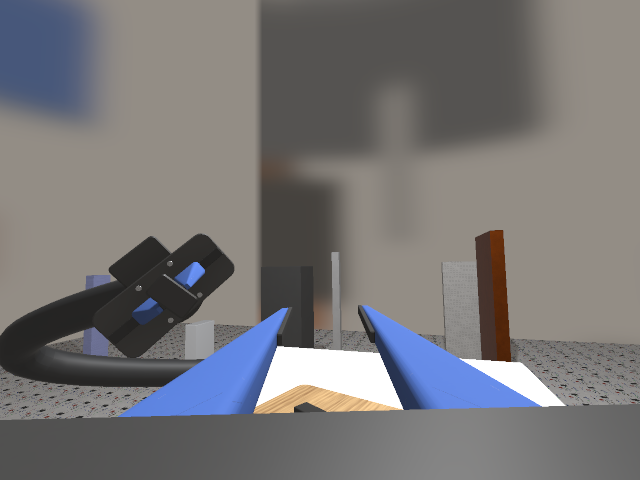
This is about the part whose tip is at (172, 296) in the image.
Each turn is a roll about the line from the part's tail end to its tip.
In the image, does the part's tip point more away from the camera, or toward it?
toward
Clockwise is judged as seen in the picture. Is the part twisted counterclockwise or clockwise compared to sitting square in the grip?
counterclockwise
